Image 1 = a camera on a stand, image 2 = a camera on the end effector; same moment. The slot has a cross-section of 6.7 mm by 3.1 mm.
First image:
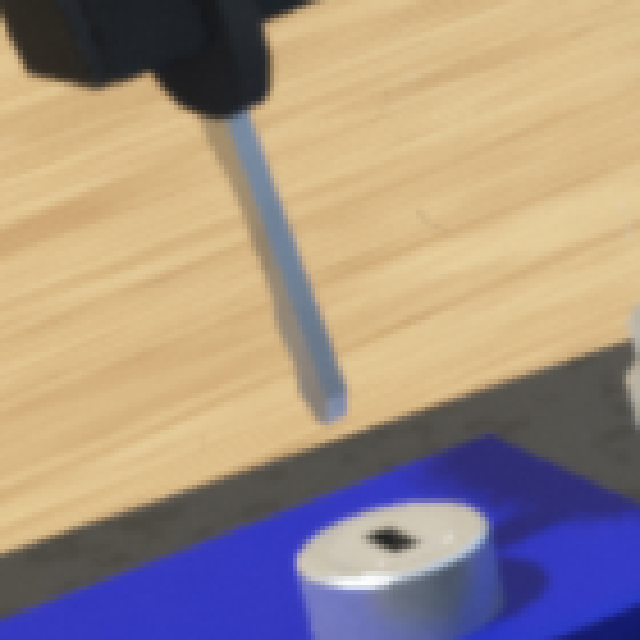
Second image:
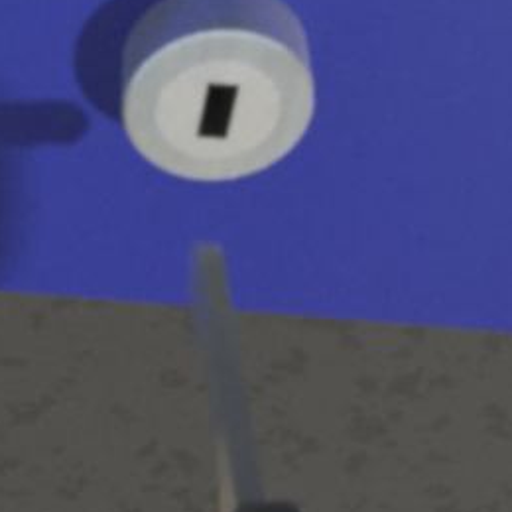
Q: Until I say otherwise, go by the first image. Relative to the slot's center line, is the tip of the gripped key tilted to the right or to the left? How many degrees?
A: right, 6 deg

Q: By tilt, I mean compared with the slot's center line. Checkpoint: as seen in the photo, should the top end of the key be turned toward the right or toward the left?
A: right

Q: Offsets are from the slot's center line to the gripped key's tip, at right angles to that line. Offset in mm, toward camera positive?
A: -8 mm

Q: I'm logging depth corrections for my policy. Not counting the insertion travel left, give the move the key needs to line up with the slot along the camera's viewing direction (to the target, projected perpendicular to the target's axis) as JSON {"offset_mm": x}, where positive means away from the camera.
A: {"offset_mm": -8}

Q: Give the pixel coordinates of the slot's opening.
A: (391, 540)

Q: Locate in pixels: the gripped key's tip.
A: (332, 418)

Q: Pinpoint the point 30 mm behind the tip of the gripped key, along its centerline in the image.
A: (232, 137)

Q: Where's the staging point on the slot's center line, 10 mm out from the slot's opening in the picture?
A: (370, 446)

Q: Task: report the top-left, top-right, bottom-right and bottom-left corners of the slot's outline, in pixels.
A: (361, 537), (389, 526), (422, 543), (394, 554)

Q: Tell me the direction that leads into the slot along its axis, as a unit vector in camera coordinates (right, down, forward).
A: [0.12, 0.92, 0.38]

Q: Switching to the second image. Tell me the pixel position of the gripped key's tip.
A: (201, 247)

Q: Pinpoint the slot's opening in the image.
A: (217, 111)

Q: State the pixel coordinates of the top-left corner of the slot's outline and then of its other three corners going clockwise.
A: (208, 82), (239, 84), (226, 138), (196, 136)

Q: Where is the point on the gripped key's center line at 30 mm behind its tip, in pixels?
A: (241, 505)

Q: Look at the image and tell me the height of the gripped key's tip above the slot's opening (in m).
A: 0.011 m

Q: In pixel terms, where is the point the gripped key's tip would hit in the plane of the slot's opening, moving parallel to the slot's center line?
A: (197, 176)

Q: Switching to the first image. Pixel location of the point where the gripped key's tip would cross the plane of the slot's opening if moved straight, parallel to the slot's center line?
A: (355, 517)

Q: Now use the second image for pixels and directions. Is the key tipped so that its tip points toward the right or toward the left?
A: Its tip points toward the left.

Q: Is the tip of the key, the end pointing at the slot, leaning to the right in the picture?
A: No

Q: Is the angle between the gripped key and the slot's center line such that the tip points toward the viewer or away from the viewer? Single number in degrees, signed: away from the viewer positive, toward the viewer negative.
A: -5

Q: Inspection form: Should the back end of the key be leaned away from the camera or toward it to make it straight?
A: The back end should be leaned 5° toward the camera.
